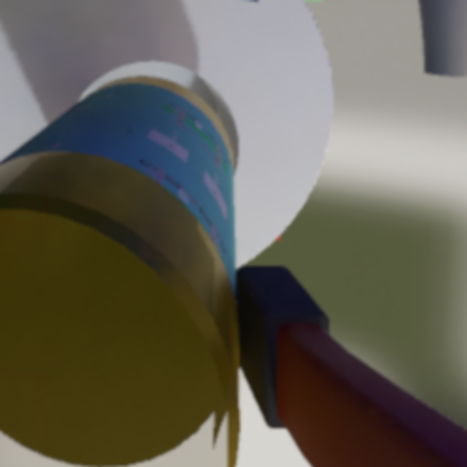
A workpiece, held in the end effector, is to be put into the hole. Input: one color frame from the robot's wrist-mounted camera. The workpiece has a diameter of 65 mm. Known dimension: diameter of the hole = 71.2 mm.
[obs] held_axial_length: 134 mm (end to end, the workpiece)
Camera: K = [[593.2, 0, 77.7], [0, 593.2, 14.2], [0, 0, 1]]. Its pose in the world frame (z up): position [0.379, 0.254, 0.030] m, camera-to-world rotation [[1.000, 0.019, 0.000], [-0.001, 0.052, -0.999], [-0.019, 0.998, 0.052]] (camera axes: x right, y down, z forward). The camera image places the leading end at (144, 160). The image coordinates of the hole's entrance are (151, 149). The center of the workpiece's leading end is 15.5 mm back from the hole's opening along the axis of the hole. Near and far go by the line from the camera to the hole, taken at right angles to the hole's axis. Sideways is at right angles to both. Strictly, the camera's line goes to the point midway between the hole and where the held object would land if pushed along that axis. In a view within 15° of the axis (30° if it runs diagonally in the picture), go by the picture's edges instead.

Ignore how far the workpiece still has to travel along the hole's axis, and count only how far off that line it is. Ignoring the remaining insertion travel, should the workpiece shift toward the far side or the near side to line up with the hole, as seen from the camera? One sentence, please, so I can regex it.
It should shift toward the far side.
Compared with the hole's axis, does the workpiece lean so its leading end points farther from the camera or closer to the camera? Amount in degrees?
Farther, 6 degrees
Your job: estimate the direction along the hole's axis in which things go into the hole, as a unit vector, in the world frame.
[0.00, -1.00, 0.00]
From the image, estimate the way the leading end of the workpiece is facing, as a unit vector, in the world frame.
[0.24, -0.97, 0.00]
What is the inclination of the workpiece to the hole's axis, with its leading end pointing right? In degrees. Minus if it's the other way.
13
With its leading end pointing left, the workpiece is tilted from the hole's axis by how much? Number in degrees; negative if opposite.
-13
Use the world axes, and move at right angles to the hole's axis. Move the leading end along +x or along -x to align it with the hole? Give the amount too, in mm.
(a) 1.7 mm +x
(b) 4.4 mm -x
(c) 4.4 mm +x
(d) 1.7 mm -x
c
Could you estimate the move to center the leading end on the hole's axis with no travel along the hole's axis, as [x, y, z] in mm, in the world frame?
[4.4, 0.0, 0.1]
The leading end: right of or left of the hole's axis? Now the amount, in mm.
Left, 4.0 mm
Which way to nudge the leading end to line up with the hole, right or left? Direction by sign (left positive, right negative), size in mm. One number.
-4.0
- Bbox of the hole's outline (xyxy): [63, 62, 238, 234]
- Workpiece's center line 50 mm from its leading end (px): (121, 207)
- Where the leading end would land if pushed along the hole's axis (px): (140, 148)
